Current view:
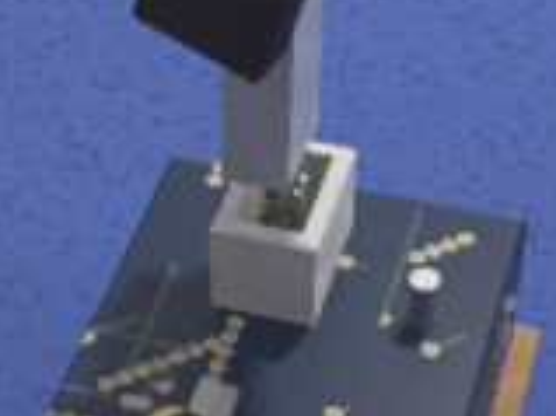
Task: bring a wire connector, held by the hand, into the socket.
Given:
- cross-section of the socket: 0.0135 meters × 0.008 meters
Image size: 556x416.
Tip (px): [269, 153]
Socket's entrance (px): [284, 187]
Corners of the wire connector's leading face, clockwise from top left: [252, 114], [317, 125], [287, 194], [220, 182]
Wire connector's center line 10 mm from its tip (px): [272, 79]
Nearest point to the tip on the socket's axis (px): [285, 156]
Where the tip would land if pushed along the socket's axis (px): [269, 184]
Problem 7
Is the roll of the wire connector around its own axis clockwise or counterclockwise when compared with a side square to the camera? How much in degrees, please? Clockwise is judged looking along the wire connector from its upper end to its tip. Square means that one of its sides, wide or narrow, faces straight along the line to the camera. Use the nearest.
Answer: Clockwise, 14°
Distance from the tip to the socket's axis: 1.7 mm
